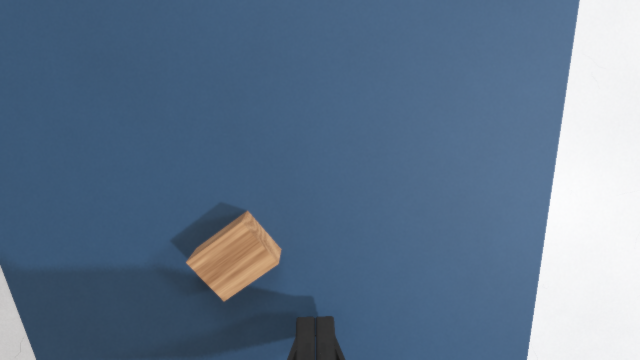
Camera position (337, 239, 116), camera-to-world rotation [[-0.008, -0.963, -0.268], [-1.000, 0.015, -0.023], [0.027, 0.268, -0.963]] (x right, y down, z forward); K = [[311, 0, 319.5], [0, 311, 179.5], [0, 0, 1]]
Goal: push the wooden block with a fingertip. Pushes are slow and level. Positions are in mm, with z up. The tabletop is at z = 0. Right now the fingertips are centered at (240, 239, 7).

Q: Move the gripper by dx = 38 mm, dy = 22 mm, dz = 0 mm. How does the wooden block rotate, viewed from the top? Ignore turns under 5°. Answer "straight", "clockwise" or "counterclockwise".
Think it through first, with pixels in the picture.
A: The push goes from (315, 331) to (258, 249).
In the picture, it goes mostly up.
The center of mass is at (235, 255).
The push's line passes right of the center of mass.
Pushing up, right of the center of mass, turns it counterclockwise.
Answer: counterclockwise
